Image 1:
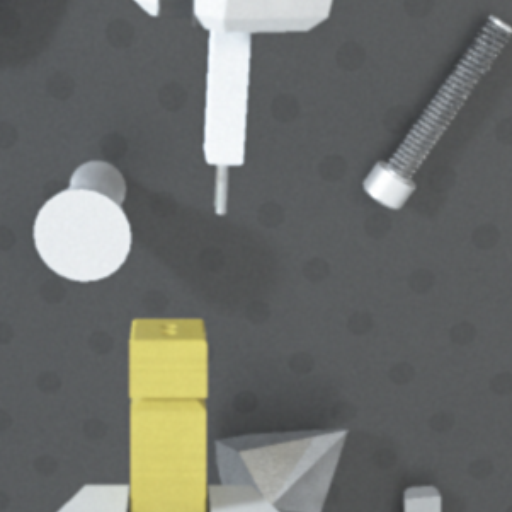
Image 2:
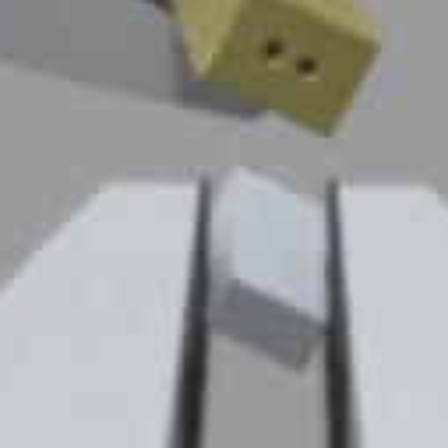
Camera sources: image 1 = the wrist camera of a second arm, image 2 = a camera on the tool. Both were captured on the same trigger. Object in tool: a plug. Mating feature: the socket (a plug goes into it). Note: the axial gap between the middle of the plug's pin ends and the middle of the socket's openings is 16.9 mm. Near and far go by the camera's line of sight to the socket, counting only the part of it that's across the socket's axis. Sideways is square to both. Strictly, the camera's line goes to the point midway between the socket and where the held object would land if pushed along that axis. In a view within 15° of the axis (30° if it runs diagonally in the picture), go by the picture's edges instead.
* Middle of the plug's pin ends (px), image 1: (220, 209)
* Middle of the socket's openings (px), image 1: (168, 329)
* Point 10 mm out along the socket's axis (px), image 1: (168, 258)
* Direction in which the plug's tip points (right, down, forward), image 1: [-0.04, 0.91, 0.40]
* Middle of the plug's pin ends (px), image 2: (268, 183)
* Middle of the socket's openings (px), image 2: (290, 60)
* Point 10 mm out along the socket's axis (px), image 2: (306, 92)
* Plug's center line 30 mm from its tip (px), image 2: (266, 307)
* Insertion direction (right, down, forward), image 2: [-0.16, -0.27, 0.95]
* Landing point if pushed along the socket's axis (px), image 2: (244, 122)
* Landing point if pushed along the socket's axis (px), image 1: (218, 331)
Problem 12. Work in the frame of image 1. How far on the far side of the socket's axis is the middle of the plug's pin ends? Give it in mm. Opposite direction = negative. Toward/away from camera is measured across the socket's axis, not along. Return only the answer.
-0.8
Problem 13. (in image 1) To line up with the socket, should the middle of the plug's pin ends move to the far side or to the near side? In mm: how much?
Far side, 0.8 mm
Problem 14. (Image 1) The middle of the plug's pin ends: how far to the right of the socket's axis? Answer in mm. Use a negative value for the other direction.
+7.1
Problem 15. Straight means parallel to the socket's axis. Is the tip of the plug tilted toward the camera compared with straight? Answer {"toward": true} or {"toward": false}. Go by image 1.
{"toward": false}
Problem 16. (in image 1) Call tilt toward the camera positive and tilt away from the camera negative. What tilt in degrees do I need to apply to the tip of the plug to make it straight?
+8°
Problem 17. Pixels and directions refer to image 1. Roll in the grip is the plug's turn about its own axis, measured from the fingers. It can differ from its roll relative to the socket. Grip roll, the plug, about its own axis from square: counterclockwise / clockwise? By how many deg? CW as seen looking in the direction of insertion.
Clockwise, 27°
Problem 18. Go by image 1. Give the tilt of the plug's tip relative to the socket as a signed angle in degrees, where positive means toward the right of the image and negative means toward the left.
-2°
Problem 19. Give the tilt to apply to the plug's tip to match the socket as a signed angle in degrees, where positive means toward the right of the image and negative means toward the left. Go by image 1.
+2°
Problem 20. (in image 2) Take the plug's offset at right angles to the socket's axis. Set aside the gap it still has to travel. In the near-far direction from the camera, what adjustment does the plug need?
Move it nearer the camera.
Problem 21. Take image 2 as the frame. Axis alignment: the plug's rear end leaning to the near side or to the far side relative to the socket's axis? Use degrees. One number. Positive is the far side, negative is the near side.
-5
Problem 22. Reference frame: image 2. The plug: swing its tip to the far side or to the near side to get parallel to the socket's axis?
Near side
